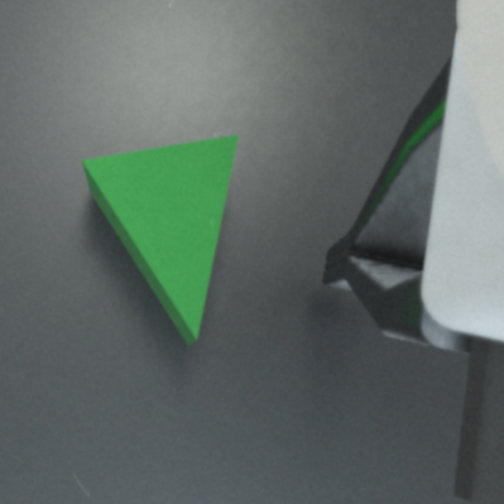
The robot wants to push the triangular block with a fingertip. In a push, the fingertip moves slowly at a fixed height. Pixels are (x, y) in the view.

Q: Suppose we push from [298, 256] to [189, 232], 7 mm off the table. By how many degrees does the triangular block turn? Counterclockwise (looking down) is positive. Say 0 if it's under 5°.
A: 0
